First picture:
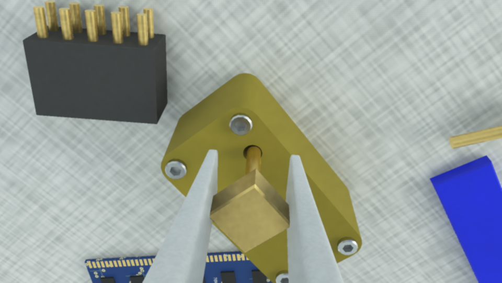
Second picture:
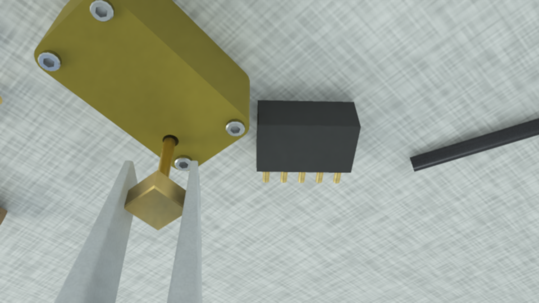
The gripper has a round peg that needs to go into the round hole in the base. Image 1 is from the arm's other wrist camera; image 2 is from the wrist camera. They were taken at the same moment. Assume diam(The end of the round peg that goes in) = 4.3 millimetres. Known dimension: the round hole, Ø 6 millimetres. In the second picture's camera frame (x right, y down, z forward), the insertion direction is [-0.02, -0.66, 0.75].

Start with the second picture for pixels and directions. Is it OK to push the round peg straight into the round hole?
Yes. It's lined up and straight, so push it straight in.
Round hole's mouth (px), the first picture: [252, 153]
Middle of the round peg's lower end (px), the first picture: [254, 152]
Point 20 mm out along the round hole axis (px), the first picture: [250, 190]
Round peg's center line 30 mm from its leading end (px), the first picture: [250, 212]
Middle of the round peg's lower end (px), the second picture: [169, 142]
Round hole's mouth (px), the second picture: [170, 140]
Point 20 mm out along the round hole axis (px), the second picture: [163, 178]
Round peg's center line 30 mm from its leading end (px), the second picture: [157, 201]
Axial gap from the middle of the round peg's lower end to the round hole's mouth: 0 mm
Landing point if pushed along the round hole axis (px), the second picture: [169, 141]
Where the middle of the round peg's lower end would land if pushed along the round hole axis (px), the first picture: [254, 152]
